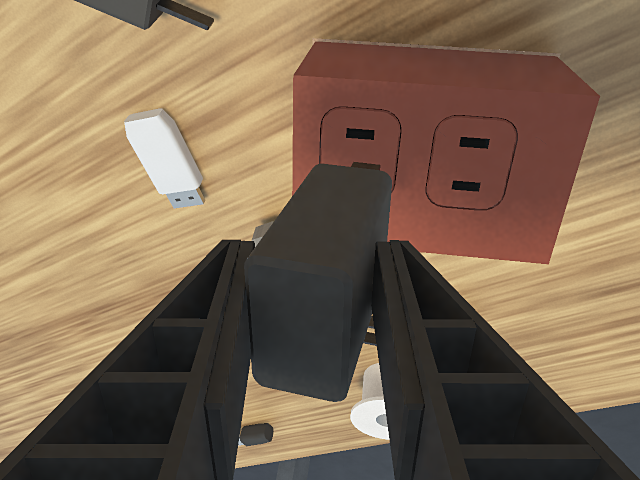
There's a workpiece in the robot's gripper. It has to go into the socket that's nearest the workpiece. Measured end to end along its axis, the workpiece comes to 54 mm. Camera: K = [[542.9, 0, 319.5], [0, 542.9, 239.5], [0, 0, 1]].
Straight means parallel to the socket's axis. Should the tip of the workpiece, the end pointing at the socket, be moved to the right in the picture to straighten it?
No
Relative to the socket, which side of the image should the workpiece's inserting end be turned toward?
Left
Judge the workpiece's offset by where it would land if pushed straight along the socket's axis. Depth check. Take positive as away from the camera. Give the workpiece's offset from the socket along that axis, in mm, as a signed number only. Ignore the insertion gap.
-1
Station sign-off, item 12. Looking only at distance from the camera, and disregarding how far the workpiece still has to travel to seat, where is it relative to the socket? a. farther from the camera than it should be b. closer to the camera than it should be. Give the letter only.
b
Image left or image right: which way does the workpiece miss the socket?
Image right
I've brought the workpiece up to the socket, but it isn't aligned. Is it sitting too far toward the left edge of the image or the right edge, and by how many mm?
The right edge, 3 mm
